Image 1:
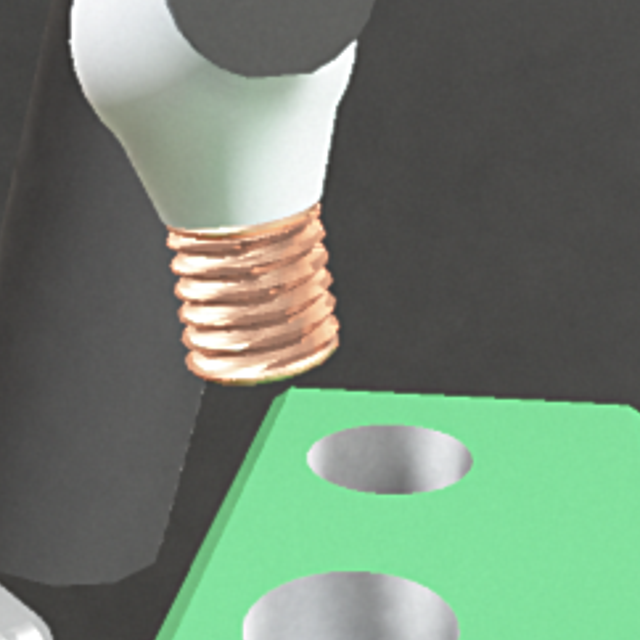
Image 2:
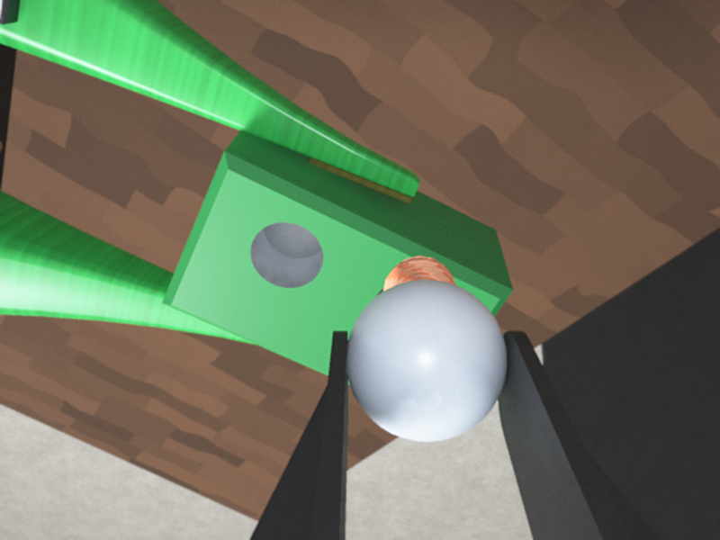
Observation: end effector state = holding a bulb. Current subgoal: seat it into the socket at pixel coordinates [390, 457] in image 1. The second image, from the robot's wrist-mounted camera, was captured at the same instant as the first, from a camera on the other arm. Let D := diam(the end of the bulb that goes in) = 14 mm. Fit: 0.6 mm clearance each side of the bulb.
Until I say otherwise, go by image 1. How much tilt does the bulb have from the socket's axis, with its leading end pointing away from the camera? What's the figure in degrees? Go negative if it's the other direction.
2
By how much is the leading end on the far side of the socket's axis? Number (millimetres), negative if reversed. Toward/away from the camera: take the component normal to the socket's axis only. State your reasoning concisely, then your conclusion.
Image 1: leading end at (264, 354), socket at (390, 457)
Image 2: leading end at (419, 289), socket at (407, 311)
Let g be the gap along the axis, d the offset away from image 1's camera, and s the offset to the right in image 1
s ≈ -11.5 mm
In image 1 it looks 8.6 mm out along the axis: 0.91 g + 0.41 d + 0.02 s = 8.6
In image 2 it looks 2.5 mm across the axis (right is positive): 0.94 d - 0.35 s = 2.5
Solving: g = 10.4 mm, d = -1.6 mm
=> -1.6
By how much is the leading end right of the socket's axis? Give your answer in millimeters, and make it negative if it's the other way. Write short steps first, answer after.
Leading end at (264, 354), socket at (390, 457)
Gap along the axis ≈ 10.4 mm
Pushed straight in, it lands at (264, 465)
Its miss has a component of 125.8 px left
Scale that way ≈ 10.95 px/mm
Offset = 125.8 / 10.95 = 11.5 mm
=> -11.5
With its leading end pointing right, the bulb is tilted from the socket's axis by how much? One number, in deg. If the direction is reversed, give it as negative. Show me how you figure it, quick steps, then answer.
Leading end at (264, 354)
20 mm back along its center line: (231, 138)
If it were straight, that would be at (264, 134)
The difference has a component of 32.4 px left
At about 11.52 px/mm, that's 32.4 / 11.52 = 2.8 mm
Its back end leans asin(2.8 / 20) = 8° that way, so its leading end points right
=> 8
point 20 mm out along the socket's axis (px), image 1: (393, 245)
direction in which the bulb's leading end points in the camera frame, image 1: [0.13, 0.98, 0.18]
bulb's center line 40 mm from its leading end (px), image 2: (428, 395)
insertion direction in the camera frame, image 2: [0.06, -0.47, 0.88]
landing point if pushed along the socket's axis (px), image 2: (419, 264)
